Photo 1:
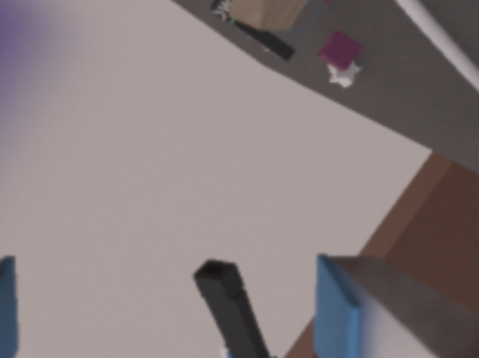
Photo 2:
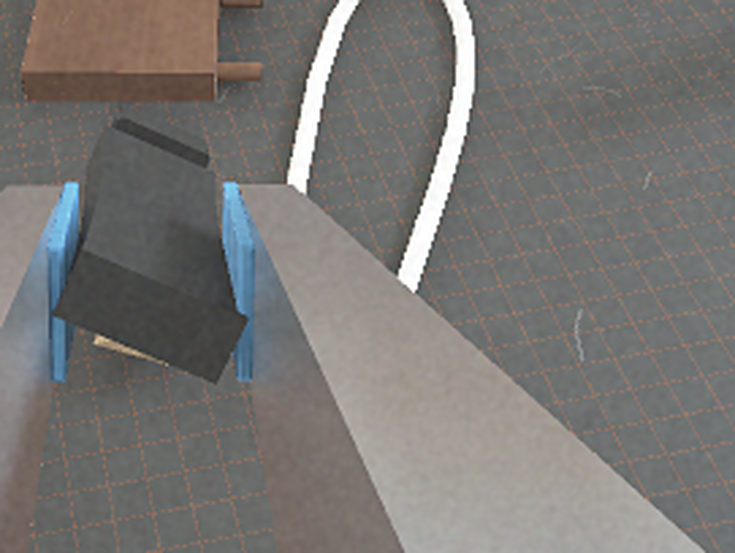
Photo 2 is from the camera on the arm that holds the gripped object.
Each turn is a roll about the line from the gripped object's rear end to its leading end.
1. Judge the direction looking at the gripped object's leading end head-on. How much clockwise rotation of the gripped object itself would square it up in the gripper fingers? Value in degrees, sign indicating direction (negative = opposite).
+25
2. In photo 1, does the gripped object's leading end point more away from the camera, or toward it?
toward
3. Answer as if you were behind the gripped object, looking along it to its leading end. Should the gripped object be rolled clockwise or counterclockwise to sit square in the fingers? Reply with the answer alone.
counterclockwise
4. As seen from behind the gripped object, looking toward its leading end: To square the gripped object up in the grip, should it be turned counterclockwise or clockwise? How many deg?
25 degrees counterclockwise
